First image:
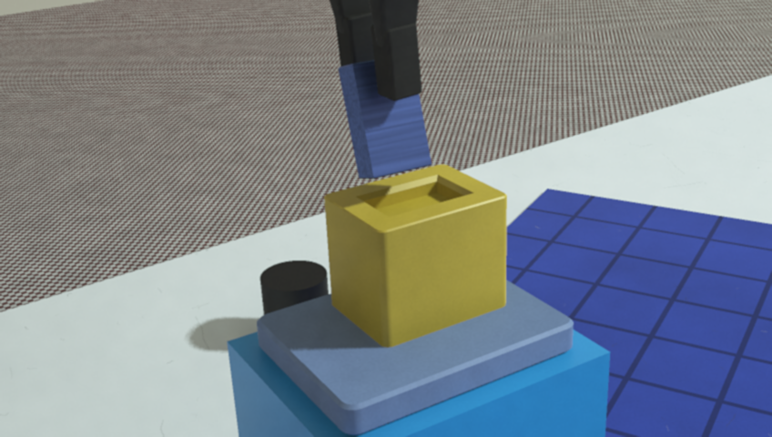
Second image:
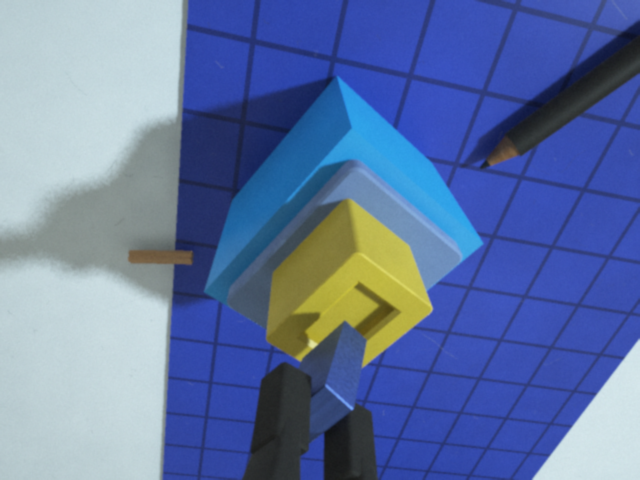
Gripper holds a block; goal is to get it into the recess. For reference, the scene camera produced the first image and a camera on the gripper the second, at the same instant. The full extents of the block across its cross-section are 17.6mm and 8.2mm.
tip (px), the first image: (395, 172)
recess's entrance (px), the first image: (414, 194)
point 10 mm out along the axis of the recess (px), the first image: (413, 159)
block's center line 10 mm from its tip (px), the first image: (388, 134)
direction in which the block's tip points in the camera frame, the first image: [0.18, 0.97, 0.13]
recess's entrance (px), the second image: (348, 325)
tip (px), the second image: (334, 348)
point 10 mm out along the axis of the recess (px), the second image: (350, 350)
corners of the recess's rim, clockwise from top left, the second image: (301, 337), (358, 286), (395, 312), (338, 360)
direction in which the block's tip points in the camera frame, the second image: [0.19, -0.32, 0.93]
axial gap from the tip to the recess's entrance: 6.9 mm
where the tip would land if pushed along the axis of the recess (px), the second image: (332, 331)
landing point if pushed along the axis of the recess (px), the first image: (396, 196)
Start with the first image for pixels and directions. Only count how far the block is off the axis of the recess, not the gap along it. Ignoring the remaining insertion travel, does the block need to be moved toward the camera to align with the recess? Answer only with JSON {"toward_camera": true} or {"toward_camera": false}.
{"toward_camera": false}
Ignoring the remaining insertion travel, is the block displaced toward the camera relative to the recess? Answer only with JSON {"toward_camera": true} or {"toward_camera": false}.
{"toward_camera": true}
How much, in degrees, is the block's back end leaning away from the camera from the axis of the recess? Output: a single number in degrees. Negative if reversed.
16
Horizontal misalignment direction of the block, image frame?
left
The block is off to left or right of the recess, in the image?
Left
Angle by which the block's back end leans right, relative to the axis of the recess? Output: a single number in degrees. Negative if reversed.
-8
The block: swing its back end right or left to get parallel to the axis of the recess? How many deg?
8 deg right
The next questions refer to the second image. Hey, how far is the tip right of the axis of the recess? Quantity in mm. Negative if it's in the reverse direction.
-4.5
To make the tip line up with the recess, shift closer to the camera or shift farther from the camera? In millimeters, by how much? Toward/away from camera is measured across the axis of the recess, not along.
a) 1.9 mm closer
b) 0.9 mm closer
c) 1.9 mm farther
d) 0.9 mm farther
a
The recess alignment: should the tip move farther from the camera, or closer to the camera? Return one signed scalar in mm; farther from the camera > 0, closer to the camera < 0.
-1.9
